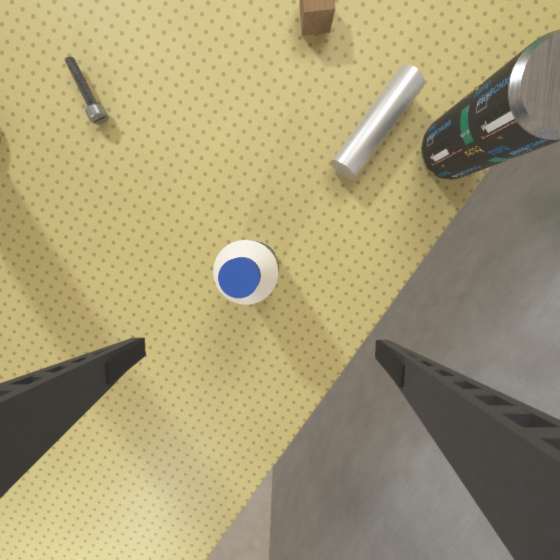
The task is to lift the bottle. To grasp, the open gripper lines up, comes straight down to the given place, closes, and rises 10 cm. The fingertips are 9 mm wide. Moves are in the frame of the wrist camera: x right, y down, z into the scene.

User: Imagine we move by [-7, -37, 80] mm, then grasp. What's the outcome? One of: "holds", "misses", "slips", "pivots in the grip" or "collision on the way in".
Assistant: holds
